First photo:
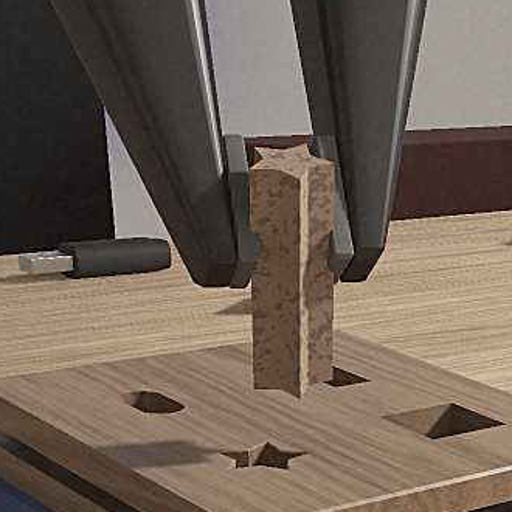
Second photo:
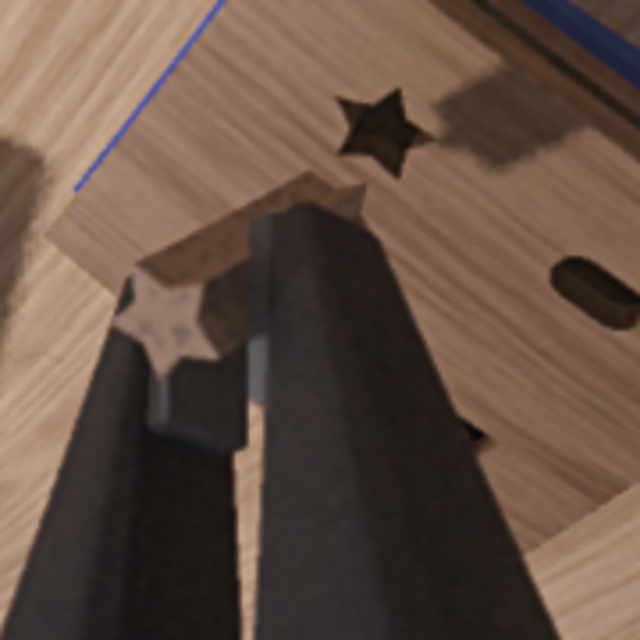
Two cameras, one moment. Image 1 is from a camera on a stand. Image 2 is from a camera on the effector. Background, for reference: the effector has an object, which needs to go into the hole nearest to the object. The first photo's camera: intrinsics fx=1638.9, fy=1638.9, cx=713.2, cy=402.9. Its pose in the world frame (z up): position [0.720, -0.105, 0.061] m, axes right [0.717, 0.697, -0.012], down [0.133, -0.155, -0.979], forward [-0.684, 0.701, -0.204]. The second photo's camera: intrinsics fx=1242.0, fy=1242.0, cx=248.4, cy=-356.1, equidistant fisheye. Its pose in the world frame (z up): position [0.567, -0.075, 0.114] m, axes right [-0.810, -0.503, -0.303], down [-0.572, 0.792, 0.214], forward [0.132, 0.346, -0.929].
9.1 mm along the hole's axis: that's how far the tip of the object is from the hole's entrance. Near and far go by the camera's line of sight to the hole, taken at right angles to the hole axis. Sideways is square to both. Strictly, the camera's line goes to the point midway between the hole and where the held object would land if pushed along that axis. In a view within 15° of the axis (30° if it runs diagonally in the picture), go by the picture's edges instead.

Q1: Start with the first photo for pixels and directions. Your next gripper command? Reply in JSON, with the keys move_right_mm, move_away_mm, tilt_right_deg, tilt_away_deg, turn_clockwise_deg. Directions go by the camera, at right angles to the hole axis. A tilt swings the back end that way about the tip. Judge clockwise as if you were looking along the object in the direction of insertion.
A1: {"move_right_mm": -3.4, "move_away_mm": -3.4, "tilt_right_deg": 0, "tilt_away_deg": 16, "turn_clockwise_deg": -18}
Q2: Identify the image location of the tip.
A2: (290, 378)
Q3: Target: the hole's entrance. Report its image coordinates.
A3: (262, 456)
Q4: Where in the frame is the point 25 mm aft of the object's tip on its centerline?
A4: (289, 194)
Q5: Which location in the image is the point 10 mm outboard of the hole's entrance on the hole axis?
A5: (261, 378)
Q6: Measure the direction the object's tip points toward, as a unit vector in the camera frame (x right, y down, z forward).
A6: [-0.13, 0.84, 0.53]
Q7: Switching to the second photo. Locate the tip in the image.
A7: (334, 216)
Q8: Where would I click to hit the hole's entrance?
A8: (382, 133)
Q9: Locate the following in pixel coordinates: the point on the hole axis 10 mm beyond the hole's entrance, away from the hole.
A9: (349, 185)
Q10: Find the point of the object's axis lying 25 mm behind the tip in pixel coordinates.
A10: (194, 304)
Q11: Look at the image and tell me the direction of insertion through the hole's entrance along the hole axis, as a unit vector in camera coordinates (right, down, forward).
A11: [0.39, -0.15, 0.91]
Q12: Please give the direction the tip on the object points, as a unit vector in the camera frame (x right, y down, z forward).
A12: [0.48, 0.12, 0.87]
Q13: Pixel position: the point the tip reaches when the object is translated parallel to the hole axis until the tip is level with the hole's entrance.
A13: (364, 167)
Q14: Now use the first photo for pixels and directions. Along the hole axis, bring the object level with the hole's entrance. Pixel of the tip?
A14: (290, 447)
